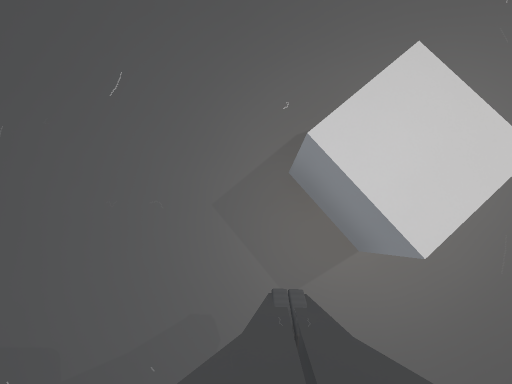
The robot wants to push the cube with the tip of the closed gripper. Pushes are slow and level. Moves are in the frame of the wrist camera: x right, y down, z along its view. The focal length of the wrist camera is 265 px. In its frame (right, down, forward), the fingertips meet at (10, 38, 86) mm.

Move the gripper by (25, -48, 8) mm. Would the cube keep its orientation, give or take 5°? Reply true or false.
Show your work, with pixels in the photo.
The push goes from (286, 308) to (353, 162).
In the photo, it goes mostly up.
The center of mass is at (383, 164). Projected to the push's height, it's at (408, 149).
The push's line passes left of the center of mass.
Pushing up, left of the center of mass, turns it clockwise.
Answer: false
